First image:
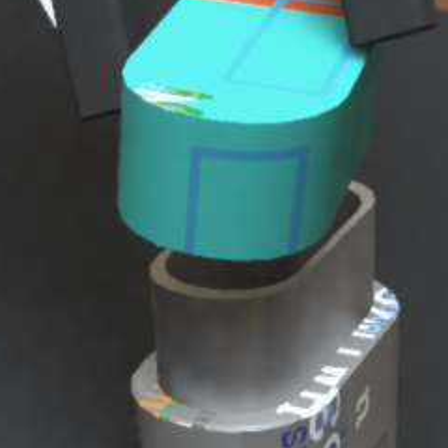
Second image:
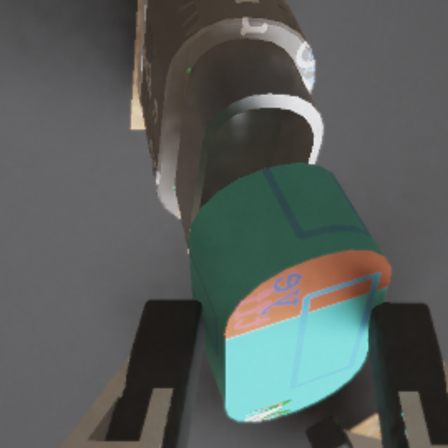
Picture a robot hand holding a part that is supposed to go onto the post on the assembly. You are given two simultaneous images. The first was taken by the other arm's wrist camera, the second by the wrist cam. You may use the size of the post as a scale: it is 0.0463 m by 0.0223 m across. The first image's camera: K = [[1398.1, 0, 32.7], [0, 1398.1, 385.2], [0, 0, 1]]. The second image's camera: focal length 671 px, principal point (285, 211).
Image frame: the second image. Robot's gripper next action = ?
Swing the part's back end 7 degrees left and 6 degrees to the near side, pivoting on its leading end. Turn it 10 degrees clockwise, as seen from its back end. Shift the part 0.19 cm right and 0.61 cm to the near side. Then slide it straight on.

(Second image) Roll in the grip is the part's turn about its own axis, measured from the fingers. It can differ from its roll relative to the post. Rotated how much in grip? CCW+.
-4°

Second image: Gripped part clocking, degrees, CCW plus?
-4°

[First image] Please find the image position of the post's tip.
(266, 231)

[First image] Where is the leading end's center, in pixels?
(249, 168)

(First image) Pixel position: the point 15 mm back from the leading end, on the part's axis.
(259, 67)

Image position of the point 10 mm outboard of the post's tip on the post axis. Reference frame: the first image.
(264, 167)

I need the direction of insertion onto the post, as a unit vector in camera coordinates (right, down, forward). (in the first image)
[0.10, 0.87, 0.48]

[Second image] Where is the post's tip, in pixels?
(251, 193)

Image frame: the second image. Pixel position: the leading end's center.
(263, 263)

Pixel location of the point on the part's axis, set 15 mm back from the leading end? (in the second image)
(294, 328)

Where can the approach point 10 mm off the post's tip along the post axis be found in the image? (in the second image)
(263, 231)

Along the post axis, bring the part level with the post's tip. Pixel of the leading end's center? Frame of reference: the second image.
(249, 216)

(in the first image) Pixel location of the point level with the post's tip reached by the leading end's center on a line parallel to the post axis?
(251, 248)

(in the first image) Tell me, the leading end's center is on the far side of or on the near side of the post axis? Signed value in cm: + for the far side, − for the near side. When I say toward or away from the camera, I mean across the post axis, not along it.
-0.60

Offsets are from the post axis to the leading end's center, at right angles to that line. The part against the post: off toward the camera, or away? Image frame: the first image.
toward the camera
